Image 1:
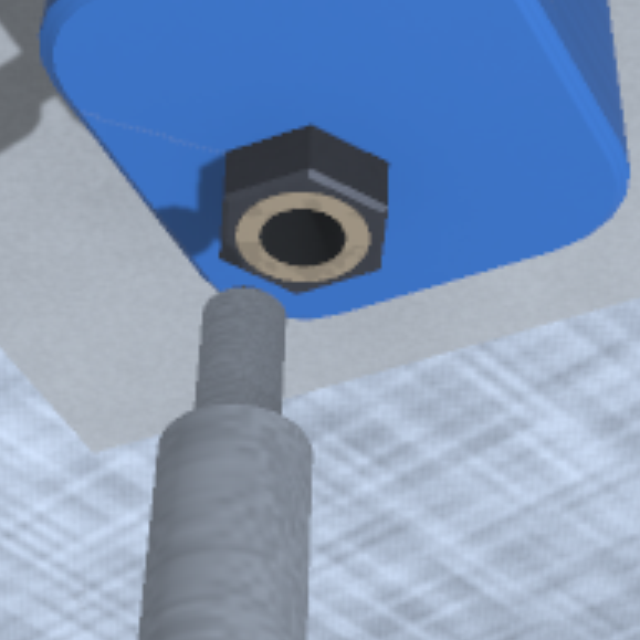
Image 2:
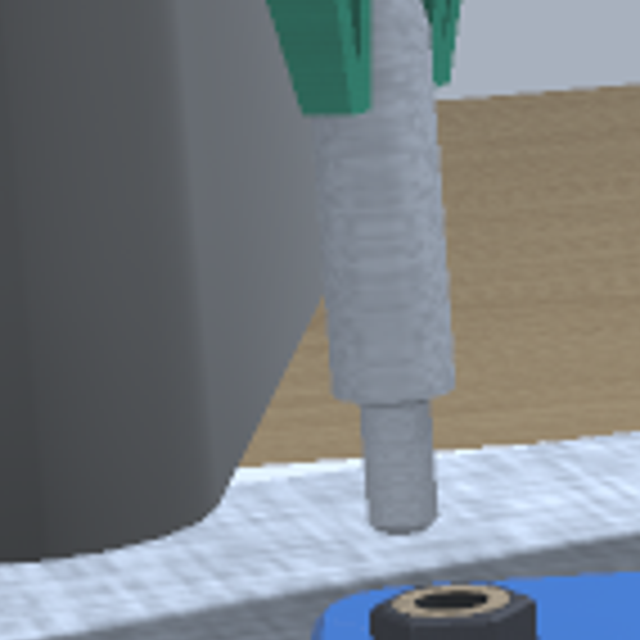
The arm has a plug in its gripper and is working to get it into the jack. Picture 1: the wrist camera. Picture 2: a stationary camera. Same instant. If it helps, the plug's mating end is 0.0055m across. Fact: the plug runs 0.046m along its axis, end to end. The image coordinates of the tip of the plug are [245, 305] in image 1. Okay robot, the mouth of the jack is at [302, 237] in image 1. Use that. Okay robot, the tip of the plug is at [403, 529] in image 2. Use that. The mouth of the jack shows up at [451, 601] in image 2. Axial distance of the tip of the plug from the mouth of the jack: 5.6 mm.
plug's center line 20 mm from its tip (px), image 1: [225, 589]
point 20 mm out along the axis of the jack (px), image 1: [291, 502]
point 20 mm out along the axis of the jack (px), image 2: [433, 347]
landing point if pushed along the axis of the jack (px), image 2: [409, 599]
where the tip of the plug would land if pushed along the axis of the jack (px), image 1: [249, 237]
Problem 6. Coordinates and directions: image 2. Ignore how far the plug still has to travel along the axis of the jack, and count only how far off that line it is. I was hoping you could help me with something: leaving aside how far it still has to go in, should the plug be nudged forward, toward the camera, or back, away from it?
forward
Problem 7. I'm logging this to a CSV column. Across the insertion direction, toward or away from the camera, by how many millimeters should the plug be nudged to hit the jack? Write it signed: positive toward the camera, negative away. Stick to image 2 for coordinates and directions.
1.5
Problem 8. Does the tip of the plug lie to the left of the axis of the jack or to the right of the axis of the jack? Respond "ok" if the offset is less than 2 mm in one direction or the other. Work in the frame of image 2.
left
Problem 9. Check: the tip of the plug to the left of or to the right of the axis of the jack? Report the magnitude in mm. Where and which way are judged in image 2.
left, 3.3 mm
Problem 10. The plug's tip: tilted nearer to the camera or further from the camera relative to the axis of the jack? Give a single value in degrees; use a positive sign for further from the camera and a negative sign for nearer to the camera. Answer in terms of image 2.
0.0
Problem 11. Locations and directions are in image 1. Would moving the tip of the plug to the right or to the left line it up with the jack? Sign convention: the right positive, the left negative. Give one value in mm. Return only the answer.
3.6
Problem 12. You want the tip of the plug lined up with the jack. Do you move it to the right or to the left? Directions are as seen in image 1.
right
